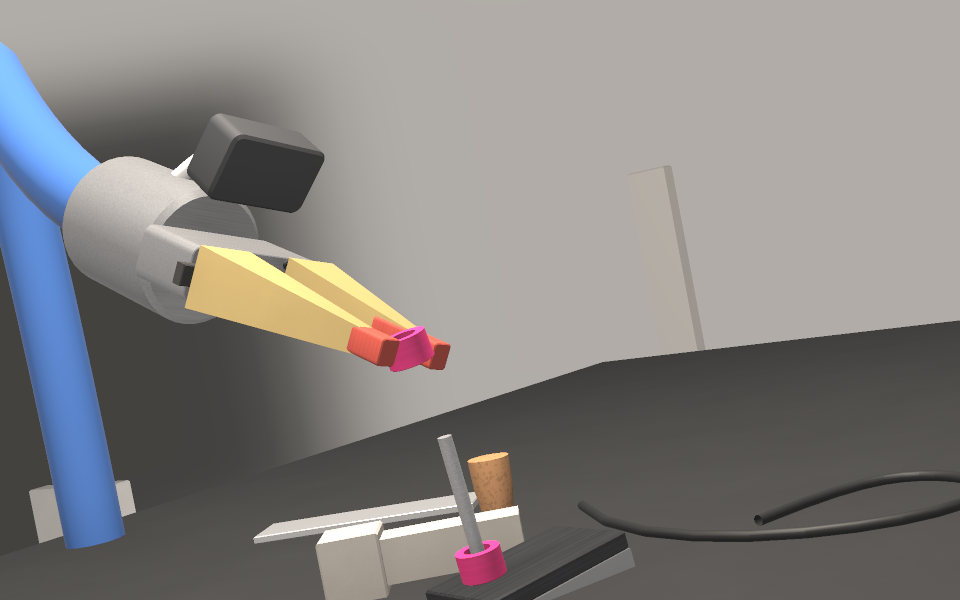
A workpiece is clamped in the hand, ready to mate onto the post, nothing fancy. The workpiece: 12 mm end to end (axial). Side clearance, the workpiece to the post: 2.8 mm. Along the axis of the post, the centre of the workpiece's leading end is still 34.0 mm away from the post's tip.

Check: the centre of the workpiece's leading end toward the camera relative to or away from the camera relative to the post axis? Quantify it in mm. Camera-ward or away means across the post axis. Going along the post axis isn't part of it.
Unclear from this view: somewhere between 2 mm toward and 8 mm away. I'd look again from closer, or from another side.

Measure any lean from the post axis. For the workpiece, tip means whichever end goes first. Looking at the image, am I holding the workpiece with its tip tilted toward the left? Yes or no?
No

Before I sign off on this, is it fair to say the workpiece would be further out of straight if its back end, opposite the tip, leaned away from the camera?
No
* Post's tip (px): (444, 436)
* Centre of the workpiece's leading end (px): (412, 362)
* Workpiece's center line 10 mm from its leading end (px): (404, 340)
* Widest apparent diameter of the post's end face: 15 px
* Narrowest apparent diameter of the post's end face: 3 px
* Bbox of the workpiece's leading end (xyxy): [390, 352, 434, 372]
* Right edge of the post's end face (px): (451, 434)
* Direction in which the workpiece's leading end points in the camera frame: [0.34, 0.92, 0.18]
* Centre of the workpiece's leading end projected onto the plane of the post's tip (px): (434, 439)
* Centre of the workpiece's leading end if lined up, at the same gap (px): (422, 360)
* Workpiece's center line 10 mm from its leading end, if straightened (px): (405, 339)
